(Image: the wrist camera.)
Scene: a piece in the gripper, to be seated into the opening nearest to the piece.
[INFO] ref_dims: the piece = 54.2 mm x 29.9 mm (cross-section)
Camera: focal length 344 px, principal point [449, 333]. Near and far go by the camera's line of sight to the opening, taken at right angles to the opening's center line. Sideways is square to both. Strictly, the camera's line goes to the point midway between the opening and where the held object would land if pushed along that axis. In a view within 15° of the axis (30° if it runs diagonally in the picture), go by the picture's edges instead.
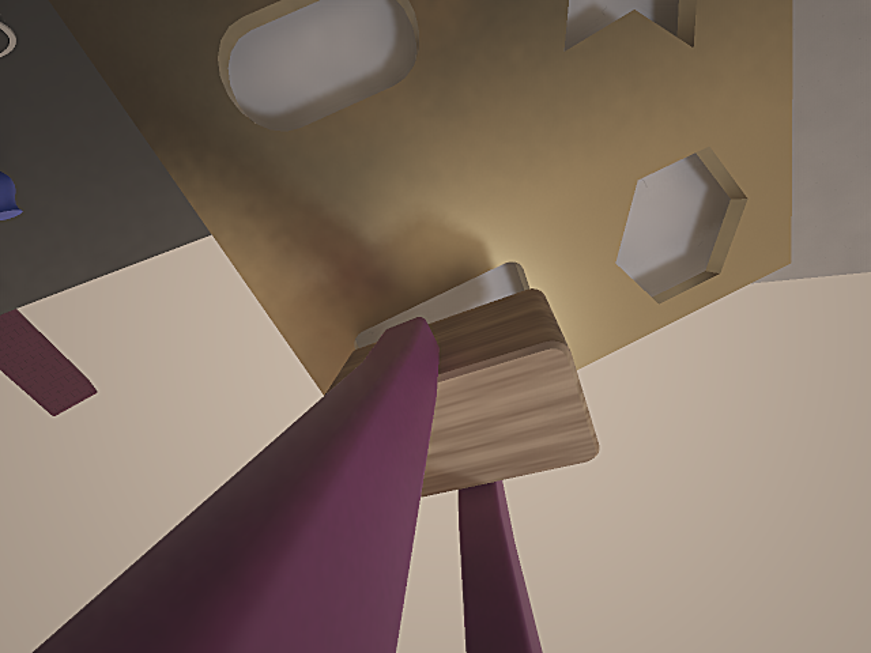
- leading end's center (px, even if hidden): [458, 365]
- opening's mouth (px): [455, 341]
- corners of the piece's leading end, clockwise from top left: [351, 352], [538, 288], [567, 379], [397, 426]
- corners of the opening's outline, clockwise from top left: [348, 338], [519, 256], [548, 343], [397, 418]
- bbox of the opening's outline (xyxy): [348, 256, 548, 418]
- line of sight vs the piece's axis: 33°
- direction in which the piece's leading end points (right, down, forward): [0.08, -0.46, 0.88]
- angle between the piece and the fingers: 5°
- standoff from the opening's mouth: 15.7 mm
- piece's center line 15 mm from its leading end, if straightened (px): [473, 393]
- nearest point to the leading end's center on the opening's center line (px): [468, 362]
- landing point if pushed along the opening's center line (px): [447, 344]
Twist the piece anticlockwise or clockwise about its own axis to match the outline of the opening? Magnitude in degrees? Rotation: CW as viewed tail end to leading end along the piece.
0°
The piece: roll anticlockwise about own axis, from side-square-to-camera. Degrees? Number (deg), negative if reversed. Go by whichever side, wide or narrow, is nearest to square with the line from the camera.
27
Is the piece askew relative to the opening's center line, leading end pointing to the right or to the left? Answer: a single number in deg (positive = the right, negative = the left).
18
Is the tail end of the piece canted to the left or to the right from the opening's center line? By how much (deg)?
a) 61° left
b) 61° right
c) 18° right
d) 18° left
d
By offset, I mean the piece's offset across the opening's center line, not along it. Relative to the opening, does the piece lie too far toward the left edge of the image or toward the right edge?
It lies too far toward the left edge.
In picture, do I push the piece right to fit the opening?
Yes
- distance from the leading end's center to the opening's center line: 2.8 mm
